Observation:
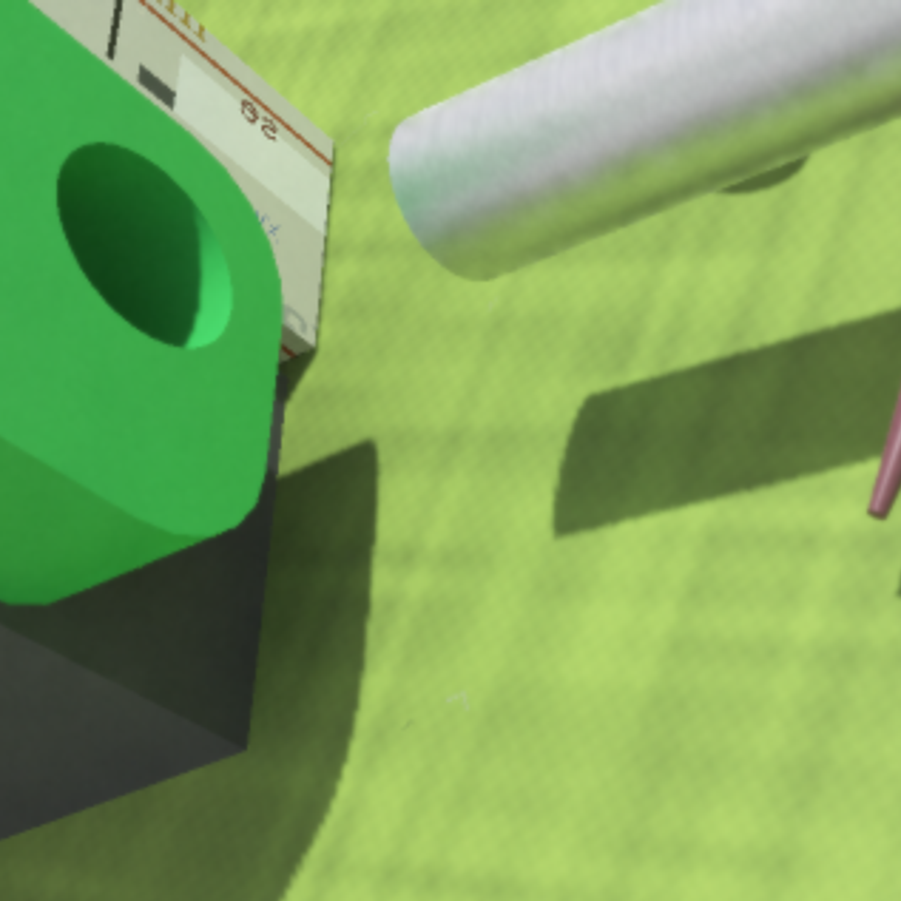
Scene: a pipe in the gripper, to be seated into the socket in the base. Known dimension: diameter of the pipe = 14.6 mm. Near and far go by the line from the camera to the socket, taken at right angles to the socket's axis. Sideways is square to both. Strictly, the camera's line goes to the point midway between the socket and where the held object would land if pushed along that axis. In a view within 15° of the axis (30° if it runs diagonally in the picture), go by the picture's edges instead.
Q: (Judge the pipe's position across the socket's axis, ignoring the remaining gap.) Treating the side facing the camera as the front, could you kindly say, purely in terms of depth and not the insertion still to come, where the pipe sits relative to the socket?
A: Behind it

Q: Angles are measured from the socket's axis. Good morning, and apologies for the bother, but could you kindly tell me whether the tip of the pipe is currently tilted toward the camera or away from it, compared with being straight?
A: Away

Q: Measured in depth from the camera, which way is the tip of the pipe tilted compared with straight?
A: Away from the camera

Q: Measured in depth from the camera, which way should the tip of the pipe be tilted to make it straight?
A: Toward the camera

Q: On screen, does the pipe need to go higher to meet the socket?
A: Yes

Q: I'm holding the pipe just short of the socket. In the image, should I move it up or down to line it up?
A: up

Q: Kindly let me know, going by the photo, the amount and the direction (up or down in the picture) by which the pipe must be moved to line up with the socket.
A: Up, 7.1 mm
